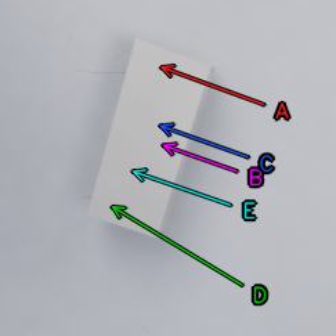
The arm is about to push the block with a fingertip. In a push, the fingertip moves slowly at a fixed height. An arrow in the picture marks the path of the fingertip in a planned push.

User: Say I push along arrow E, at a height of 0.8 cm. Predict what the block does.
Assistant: It slides, and turns clockwise by about 35° (seen from above).
